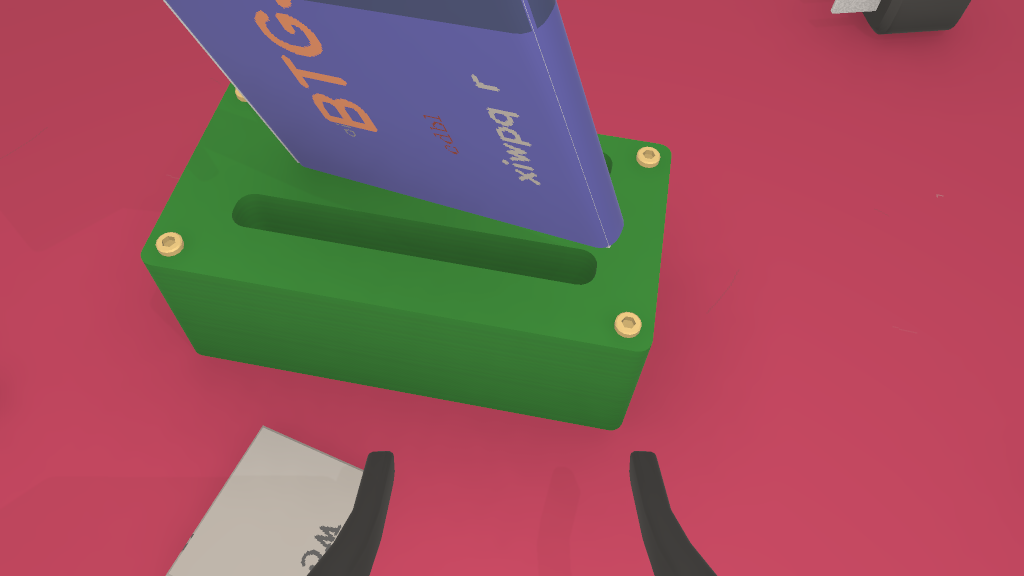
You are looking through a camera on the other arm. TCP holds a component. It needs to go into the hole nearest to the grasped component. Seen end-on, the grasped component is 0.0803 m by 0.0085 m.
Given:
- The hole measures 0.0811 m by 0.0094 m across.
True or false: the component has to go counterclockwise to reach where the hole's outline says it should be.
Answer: True.
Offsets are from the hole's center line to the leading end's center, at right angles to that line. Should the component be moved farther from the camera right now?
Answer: No
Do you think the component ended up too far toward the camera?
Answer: No
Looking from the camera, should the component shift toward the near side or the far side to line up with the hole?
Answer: Near side
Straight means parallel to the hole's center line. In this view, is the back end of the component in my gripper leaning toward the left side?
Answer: Yes
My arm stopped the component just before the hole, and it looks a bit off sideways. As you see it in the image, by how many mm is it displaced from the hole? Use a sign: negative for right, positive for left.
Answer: -8 mm
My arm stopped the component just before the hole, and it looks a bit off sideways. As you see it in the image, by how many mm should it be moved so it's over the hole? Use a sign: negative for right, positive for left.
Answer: +8 mm
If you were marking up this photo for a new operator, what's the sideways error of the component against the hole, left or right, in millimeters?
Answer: Right, 8 mm
